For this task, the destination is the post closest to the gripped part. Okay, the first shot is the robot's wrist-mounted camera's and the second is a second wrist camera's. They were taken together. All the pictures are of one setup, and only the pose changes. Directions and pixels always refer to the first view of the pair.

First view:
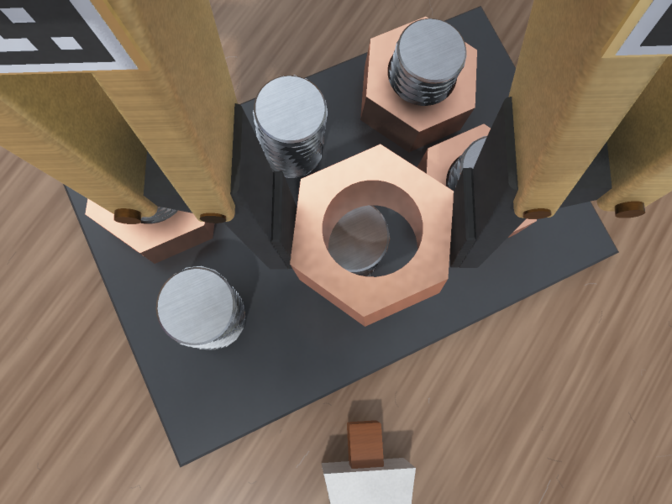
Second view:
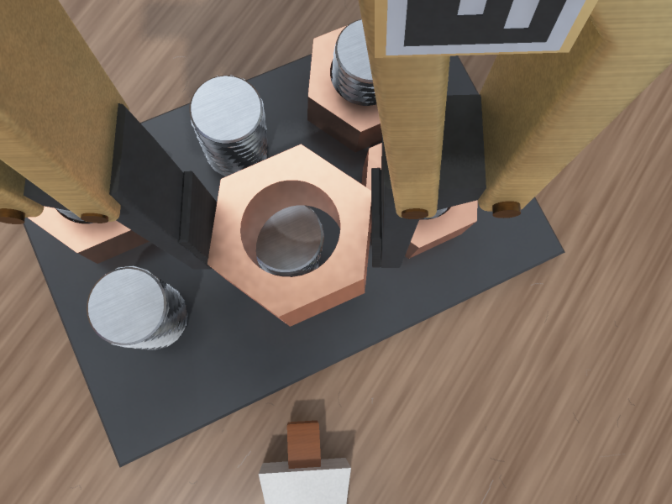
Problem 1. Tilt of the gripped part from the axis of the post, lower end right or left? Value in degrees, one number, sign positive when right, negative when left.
+7.0
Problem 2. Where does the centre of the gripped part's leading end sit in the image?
(372, 247)
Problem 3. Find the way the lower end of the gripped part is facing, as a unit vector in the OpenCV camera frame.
[0.06, 0.24, 0.97]
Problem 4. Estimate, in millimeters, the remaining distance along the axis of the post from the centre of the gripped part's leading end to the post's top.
14.1 mm

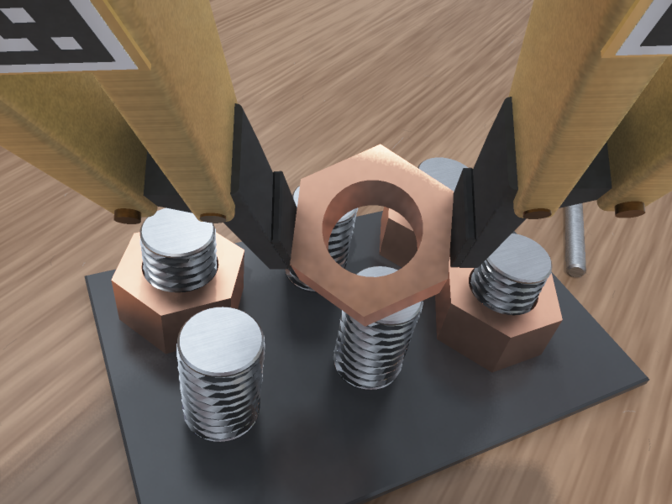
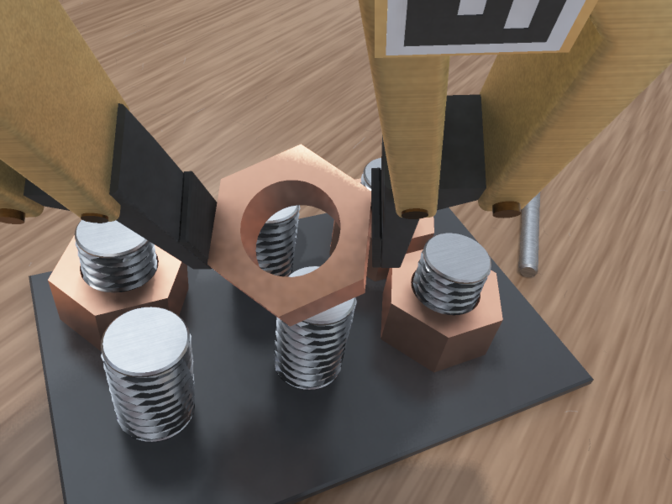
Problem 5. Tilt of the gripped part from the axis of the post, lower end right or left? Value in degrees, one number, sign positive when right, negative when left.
+2.4
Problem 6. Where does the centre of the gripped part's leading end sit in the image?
(372, 247)
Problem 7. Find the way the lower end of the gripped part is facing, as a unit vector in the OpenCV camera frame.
[0.06, 0.24, 0.97]
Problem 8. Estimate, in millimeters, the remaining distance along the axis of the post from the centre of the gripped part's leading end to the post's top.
18.1 mm

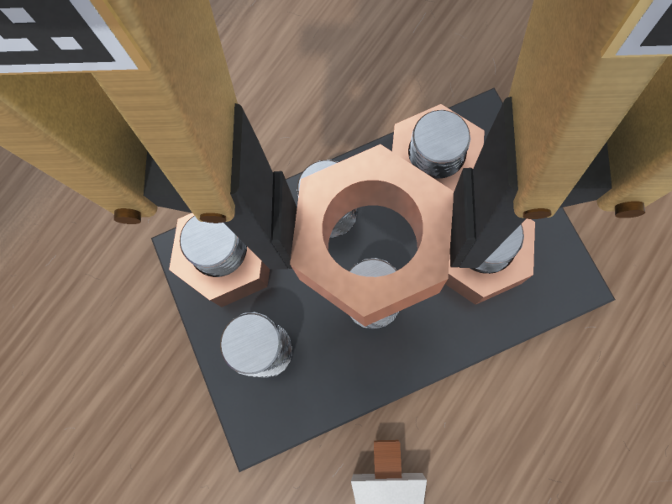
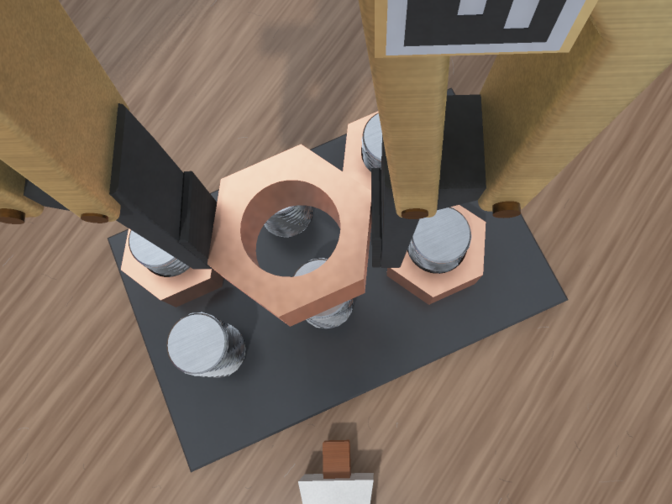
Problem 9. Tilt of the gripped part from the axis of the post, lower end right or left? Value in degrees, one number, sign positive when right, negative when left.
0.0
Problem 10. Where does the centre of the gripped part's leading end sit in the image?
(372, 247)
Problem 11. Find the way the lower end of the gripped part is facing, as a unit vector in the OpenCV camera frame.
[0.06, 0.24, 0.97]
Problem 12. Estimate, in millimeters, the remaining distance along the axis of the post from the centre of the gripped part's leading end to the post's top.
62.9 mm

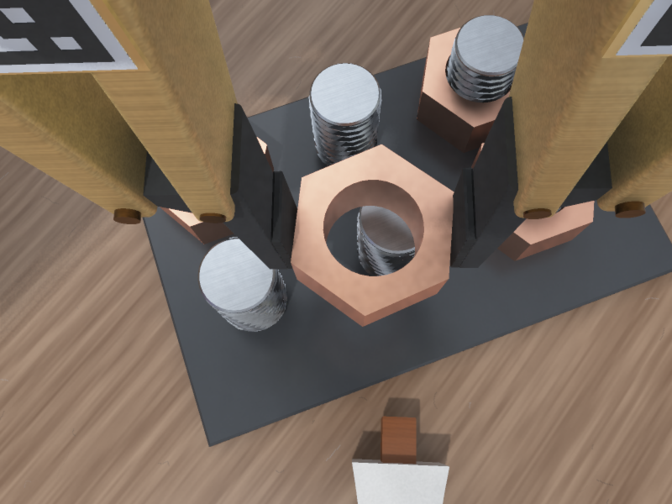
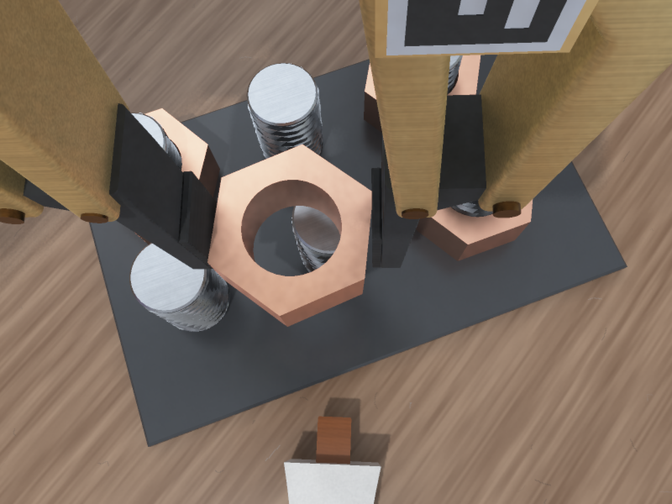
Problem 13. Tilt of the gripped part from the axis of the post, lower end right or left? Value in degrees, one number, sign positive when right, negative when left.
-0.9
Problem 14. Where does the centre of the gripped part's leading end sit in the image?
(370, 248)
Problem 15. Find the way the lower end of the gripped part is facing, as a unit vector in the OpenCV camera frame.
[0.02, 0.25, 0.97]
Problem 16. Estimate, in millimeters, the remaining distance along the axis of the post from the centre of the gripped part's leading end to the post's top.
10.1 mm
